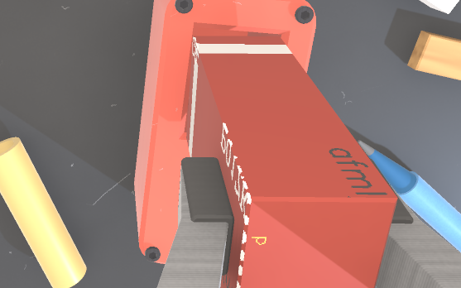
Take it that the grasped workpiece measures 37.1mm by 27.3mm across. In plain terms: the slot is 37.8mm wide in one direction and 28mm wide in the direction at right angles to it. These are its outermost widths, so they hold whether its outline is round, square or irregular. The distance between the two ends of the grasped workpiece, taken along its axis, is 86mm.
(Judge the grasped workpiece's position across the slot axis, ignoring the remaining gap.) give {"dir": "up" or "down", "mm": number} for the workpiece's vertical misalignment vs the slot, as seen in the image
{"dir": "up", "mm": 1.1}
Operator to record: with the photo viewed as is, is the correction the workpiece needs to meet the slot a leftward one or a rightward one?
Rightward
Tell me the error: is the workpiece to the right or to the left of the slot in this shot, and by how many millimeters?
To the left, 1.8 millimeters
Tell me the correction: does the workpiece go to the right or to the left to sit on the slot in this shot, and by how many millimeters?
To the right, 1.8 millimeters
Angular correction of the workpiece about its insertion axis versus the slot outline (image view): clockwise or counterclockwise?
clockwise
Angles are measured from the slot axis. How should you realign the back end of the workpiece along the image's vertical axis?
Tilt it up
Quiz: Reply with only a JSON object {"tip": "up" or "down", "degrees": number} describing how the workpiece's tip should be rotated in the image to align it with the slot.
{"tip": "down", "degrees": 7}
